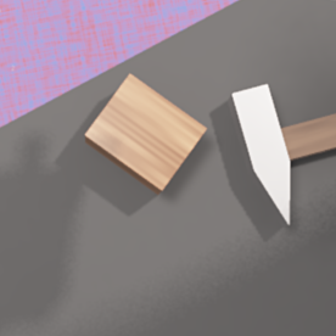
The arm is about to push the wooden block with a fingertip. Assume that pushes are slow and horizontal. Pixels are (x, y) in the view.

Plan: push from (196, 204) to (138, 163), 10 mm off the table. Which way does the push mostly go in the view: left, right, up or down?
left

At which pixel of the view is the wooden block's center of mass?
(144, 135)

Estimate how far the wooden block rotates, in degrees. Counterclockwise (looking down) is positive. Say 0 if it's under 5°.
-25
